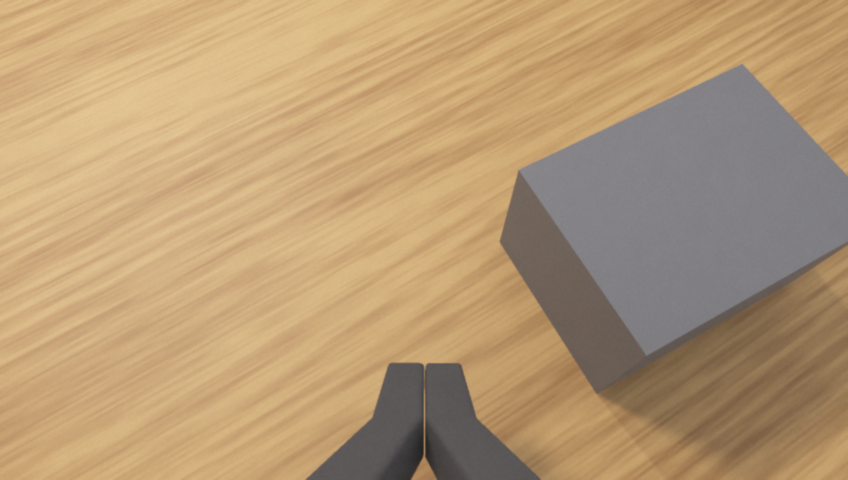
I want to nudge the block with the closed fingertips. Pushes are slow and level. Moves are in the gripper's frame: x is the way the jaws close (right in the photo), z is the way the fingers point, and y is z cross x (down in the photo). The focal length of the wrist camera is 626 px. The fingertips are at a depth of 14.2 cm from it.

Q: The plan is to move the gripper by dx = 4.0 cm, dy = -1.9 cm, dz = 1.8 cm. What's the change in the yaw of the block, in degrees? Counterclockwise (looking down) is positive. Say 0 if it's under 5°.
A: 0

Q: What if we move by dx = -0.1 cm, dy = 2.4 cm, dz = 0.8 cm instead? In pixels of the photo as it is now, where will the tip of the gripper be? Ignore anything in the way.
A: (418, 448)
